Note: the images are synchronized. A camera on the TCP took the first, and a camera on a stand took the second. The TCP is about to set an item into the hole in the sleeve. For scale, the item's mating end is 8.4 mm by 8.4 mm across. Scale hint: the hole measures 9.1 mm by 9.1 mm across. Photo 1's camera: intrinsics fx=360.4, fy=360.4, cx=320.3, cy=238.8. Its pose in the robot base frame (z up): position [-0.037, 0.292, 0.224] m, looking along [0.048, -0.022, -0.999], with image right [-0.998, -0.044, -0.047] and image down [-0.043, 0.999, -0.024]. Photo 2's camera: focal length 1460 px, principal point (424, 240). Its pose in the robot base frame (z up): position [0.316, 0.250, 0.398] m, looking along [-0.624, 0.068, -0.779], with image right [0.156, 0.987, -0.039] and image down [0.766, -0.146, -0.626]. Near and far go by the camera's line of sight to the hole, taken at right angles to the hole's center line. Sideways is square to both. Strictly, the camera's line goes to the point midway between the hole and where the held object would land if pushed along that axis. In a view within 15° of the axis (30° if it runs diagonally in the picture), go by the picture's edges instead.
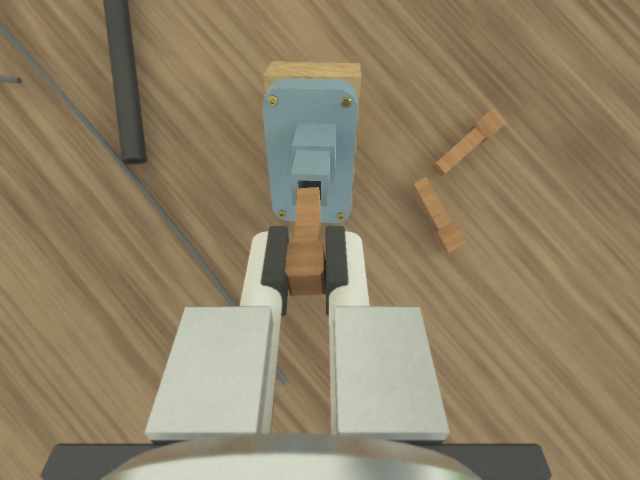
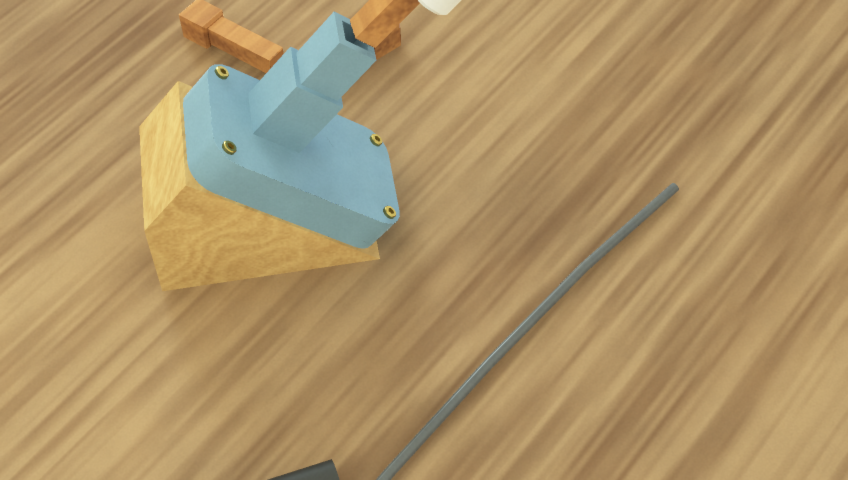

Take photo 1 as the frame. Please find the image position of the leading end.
(309, 195)
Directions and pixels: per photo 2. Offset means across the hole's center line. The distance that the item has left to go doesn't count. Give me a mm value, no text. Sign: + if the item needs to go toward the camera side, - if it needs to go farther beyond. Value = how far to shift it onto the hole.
0.8
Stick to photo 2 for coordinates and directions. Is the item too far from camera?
Yes
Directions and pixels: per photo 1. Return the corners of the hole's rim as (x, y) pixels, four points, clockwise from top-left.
(298, 180), (320, 181), (320, 200), (298, 199)
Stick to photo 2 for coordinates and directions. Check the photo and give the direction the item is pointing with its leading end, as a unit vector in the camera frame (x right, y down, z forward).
[-0.66, 0.59, 0.46]
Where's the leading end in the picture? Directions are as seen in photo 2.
(361, 34)
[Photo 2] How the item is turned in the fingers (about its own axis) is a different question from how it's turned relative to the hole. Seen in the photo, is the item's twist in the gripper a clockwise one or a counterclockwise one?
It's a counterclockwise twist.
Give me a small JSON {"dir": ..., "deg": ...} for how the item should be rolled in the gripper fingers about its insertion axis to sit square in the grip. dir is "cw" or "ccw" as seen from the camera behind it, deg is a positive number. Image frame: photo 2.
{"dir": "cw", "deg": 4.5}
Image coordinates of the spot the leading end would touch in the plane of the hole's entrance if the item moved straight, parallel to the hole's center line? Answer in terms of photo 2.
(359, 37)
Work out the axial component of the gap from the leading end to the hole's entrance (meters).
0.0014 m
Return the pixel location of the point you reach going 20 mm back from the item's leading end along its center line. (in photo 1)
(308, 229)
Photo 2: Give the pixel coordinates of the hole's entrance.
(355, 35)
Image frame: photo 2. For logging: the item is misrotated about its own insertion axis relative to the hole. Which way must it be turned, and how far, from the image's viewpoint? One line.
clockwise 4.5 degrees
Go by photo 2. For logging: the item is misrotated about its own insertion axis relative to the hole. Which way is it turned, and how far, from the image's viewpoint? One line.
counterclockwise 4.5 degrees
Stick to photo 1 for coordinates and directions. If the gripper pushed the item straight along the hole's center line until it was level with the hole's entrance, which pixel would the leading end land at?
(309, 193)
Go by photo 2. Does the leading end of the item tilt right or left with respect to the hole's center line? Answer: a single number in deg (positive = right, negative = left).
-1.4
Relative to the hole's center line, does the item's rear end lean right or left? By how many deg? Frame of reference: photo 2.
Right, 1.4 degrees
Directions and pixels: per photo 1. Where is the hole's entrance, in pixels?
(309, 190)
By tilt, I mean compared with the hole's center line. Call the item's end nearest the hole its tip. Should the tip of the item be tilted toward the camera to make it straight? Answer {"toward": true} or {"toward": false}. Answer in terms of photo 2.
{"toward": false}
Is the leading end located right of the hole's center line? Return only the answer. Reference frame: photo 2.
Yes
